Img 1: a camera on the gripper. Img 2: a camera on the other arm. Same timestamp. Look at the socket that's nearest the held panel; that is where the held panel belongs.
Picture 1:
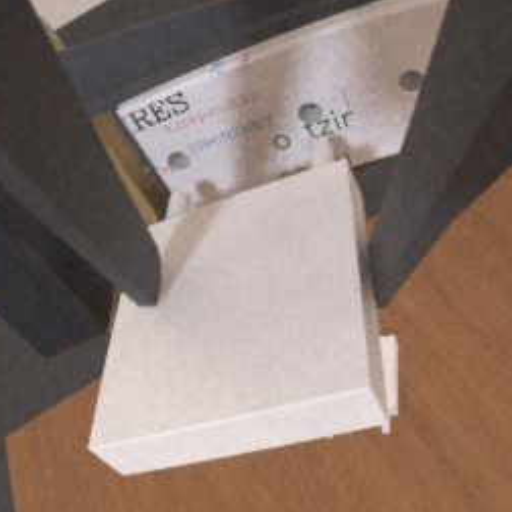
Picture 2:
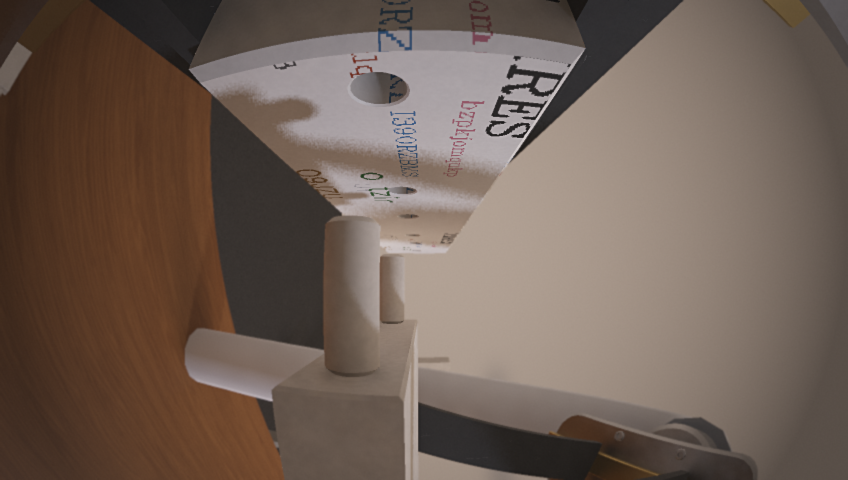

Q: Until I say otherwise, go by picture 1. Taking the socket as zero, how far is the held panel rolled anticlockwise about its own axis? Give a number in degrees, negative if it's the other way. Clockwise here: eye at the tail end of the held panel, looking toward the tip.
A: 0
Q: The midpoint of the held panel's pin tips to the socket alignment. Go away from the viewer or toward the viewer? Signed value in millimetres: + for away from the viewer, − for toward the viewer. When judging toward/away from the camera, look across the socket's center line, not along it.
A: -1.1
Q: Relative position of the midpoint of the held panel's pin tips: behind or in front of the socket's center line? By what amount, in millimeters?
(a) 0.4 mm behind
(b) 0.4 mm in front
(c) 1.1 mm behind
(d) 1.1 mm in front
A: c
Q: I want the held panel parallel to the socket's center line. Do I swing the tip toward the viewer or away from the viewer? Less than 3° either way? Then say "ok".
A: ok
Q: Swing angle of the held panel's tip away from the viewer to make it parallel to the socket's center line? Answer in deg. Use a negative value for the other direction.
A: 0
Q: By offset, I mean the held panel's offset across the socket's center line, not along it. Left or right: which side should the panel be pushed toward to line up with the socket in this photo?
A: left
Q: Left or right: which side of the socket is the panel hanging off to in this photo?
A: right
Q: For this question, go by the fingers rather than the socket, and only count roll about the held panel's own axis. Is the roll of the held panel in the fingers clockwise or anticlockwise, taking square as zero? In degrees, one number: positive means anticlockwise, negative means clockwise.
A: +23
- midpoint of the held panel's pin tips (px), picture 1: (248, 173)
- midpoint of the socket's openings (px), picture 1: (242, 137)
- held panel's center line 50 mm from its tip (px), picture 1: (237, 324)
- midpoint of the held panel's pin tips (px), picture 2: (380, 244)
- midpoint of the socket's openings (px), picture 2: (394, 157)
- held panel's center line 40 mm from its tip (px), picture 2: (383, 465)
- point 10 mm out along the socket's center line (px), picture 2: (392, 215)
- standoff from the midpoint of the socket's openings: 14.4 mm
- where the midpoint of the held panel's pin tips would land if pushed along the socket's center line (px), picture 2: (382, 161)
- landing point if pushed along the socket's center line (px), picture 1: (251, 142)
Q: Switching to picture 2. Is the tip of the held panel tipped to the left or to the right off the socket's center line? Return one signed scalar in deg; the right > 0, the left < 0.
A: 0
